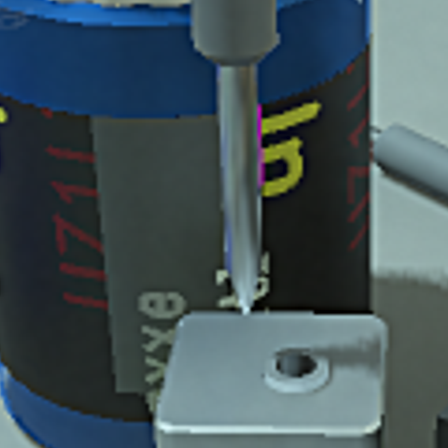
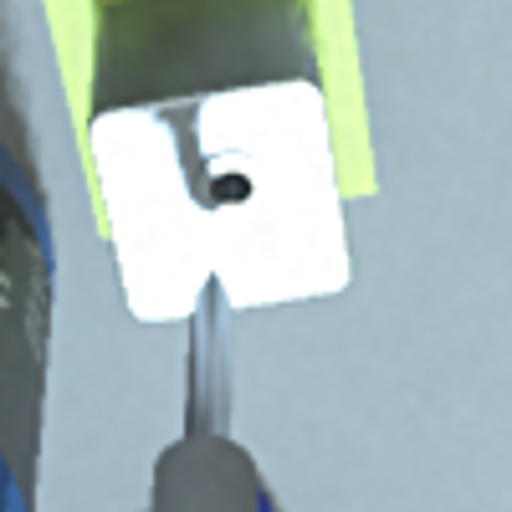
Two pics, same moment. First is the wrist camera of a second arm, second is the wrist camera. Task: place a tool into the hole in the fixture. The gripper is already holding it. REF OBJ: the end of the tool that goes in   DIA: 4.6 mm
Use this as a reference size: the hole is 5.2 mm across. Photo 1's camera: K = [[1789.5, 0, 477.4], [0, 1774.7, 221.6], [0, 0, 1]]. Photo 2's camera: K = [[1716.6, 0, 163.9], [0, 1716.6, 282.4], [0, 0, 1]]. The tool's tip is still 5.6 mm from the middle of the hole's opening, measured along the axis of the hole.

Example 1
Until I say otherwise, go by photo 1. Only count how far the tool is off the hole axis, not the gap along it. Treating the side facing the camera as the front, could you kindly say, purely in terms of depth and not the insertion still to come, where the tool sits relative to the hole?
Behind it

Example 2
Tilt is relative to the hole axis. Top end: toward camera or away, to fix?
toward
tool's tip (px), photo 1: [246, 312]
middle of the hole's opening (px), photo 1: [296, 365]
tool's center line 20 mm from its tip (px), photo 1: [240, 169]
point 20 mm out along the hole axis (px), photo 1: [292, 228]
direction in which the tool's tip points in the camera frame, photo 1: [-0.03, 0.89, 0.45]
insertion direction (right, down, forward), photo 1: [-0.03, 0.87, 0.50]
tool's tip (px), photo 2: [213, 268]
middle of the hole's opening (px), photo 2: [232, 188]
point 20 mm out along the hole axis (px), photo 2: [240, 283]
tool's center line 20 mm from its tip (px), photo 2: [209, 373]
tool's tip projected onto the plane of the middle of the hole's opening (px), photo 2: [212, 242]
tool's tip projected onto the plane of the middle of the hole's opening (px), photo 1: [247, 349]
